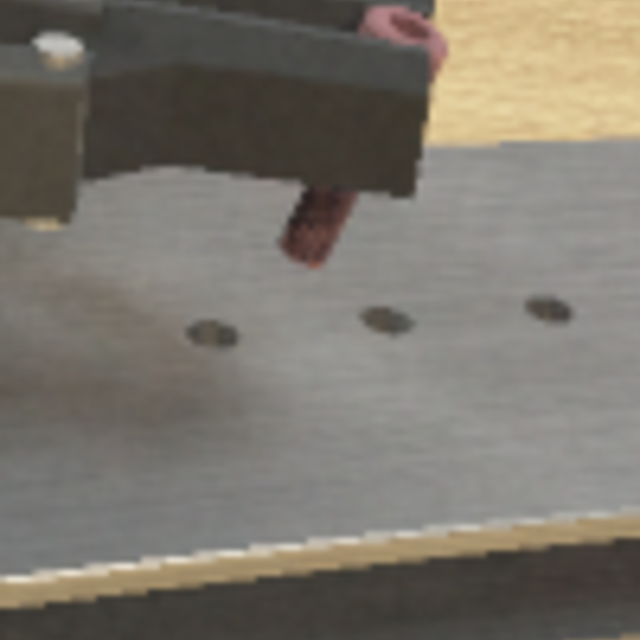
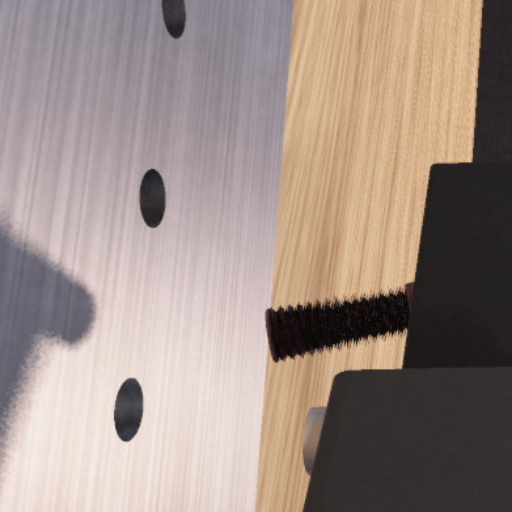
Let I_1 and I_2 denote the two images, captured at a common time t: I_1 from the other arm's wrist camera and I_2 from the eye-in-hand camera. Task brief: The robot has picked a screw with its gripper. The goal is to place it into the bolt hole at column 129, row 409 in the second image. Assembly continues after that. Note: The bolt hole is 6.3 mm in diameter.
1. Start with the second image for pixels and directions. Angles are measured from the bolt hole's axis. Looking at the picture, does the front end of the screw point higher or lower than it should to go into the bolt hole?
lower

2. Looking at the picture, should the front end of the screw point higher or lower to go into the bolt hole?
higher

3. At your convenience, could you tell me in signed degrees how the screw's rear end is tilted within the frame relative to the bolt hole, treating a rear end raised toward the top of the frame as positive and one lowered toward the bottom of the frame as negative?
+10.8°

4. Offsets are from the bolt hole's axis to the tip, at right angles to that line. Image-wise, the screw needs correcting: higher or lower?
Lower

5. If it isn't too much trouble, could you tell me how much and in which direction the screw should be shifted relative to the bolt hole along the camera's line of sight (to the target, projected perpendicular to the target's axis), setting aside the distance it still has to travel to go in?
4.6 mm toward the camera

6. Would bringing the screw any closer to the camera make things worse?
No

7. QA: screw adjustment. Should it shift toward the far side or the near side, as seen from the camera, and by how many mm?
Near side, 4.6 mm

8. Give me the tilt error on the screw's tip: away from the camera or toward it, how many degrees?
Toward the camera, 11.4°

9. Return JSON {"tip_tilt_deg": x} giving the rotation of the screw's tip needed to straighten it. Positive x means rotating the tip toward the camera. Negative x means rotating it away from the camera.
{"tip_tilt_deg": -11.4}
